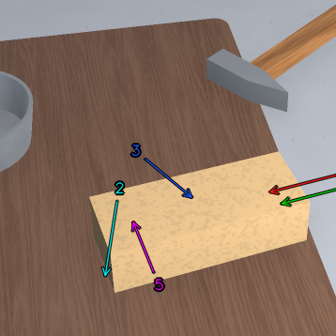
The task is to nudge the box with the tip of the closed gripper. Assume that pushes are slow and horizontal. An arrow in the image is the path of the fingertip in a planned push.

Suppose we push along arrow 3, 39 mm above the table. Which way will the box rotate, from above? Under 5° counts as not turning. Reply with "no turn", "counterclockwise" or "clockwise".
no turn
